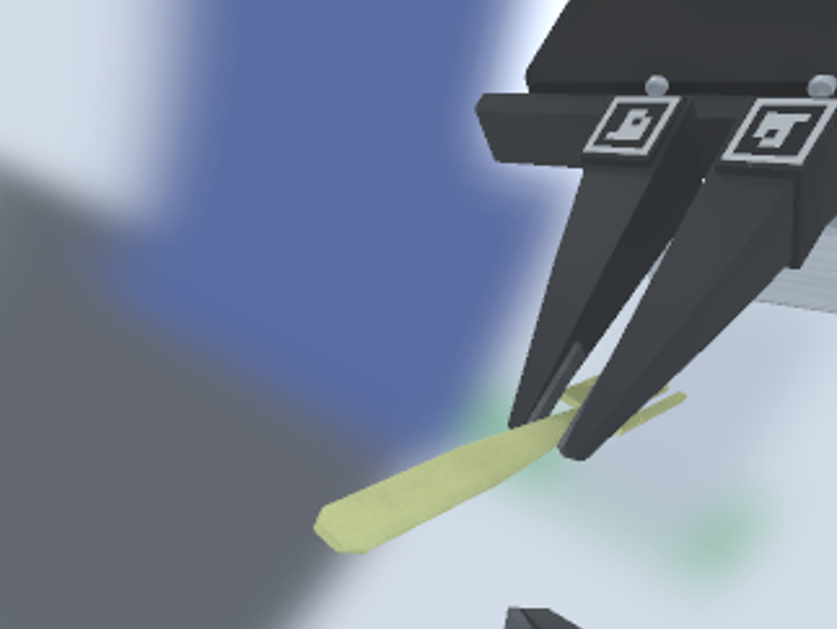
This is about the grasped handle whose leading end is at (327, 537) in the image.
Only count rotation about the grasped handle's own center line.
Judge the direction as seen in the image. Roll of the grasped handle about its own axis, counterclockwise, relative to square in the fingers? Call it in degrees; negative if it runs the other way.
-15
